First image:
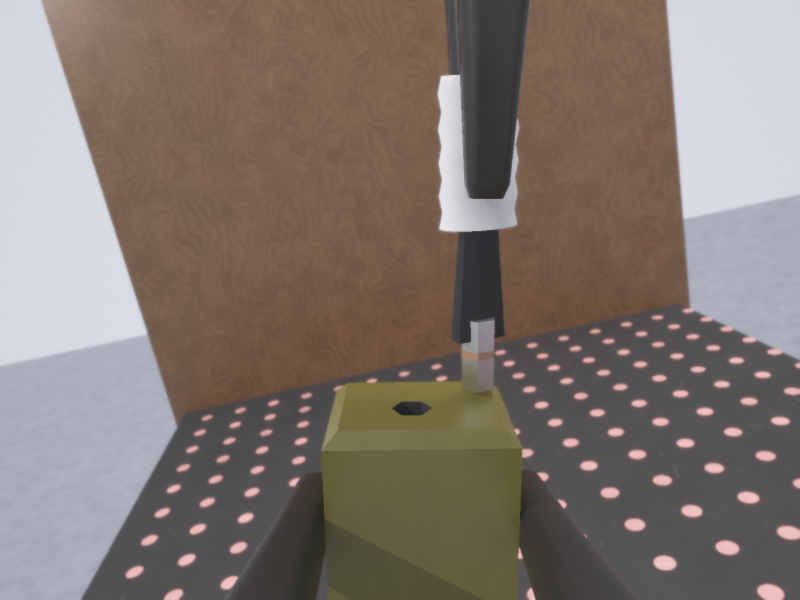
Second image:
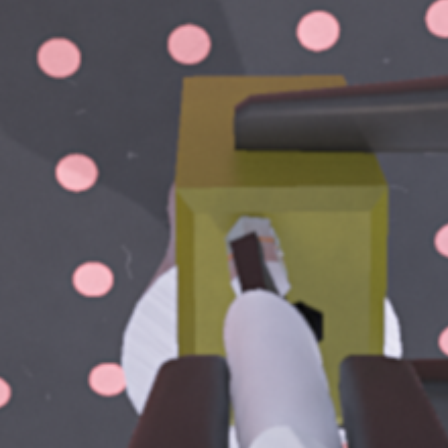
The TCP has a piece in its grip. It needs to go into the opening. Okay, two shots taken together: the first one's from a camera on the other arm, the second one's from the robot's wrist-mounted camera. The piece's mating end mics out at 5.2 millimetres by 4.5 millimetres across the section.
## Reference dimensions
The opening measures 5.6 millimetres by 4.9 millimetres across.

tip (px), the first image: [477, 386]
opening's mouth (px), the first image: [411, 408]
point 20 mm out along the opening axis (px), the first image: [410, 265]
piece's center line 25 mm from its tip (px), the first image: [478, 213]
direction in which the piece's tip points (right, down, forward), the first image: [0.03, 0.96, 0.28]
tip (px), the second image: [251, 239]
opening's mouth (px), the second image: [299, 327]
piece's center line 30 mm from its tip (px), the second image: [281, 398]
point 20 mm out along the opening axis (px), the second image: [315, 433]
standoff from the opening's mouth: 1.3 mm
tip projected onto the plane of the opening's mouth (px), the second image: [251, 234]
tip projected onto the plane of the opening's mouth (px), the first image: [477, 394]
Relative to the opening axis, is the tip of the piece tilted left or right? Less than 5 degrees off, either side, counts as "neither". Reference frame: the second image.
neither
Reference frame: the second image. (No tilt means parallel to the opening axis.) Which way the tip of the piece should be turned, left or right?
It should be turned to the right.
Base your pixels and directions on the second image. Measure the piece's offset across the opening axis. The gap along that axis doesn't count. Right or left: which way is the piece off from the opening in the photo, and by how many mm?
Left, 3.5 mm
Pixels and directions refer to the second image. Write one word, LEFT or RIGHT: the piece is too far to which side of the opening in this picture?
LEFT
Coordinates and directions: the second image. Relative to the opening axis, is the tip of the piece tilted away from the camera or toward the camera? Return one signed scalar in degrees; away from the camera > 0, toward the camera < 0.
-1
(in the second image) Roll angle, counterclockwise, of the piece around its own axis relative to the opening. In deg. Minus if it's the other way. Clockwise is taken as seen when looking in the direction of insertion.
+23
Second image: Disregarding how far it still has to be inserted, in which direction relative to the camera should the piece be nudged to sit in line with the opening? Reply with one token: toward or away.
away
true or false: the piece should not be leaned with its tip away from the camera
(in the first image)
true
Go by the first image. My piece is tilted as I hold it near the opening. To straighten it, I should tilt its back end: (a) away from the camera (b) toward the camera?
a
